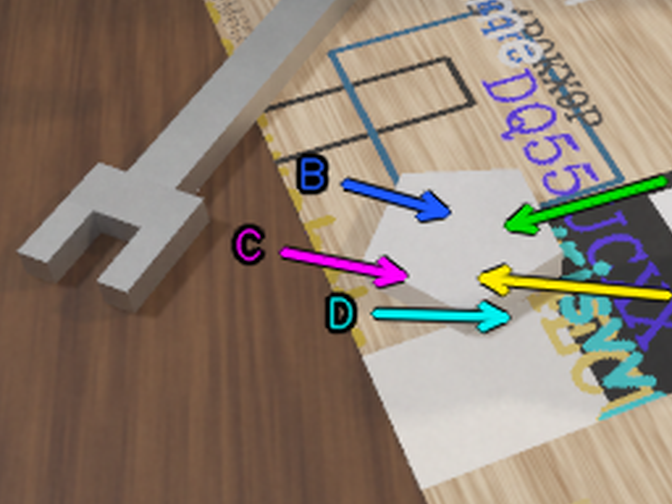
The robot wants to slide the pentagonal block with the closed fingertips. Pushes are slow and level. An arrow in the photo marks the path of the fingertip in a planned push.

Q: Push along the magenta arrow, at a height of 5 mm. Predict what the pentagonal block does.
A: It slides, and turns counterclockwise by about 15° (seen from above).
